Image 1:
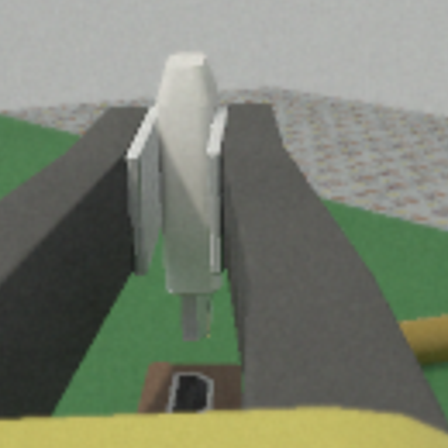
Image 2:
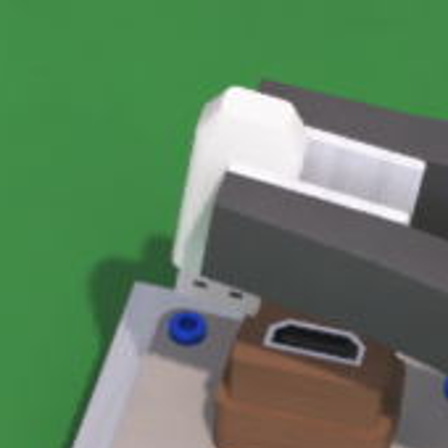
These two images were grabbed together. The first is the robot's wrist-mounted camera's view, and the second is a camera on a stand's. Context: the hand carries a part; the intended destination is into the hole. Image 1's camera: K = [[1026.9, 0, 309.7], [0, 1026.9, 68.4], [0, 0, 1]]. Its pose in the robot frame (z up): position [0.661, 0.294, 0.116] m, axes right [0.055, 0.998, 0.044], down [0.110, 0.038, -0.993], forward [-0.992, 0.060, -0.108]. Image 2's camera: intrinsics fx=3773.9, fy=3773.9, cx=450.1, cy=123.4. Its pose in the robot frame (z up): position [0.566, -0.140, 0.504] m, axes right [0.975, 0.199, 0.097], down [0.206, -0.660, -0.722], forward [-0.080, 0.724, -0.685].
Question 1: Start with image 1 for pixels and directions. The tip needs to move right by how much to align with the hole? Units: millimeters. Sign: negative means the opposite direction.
-1
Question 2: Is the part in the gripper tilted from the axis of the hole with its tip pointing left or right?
Right
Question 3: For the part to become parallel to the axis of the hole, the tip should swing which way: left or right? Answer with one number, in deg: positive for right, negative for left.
-4
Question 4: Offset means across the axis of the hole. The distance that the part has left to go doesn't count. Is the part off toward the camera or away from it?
away
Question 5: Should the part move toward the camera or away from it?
toward
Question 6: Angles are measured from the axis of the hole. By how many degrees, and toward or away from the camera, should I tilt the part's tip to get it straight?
5 degrees, toward the camera.
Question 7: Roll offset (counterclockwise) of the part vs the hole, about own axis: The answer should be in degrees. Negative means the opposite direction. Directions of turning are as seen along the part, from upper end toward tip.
-1
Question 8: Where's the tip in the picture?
(198, 322)
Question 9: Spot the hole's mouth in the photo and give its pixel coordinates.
(191, 394)
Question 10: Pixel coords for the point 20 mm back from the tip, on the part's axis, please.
(193, 216)
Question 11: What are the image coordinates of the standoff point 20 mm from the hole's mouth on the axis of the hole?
(195, 274)
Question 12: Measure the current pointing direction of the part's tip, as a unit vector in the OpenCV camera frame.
[0.02, 0.98, 0.21]
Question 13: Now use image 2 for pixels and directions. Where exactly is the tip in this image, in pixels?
(218, 295)
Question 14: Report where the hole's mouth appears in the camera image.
(316, 341)
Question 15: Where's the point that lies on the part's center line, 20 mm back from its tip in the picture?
(234, 219)
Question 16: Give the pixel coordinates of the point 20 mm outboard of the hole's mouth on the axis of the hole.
(324, 257)
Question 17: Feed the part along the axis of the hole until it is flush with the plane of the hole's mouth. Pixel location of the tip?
(216, 319)
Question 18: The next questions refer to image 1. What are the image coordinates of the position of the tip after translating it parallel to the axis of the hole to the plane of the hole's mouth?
(197, 353)
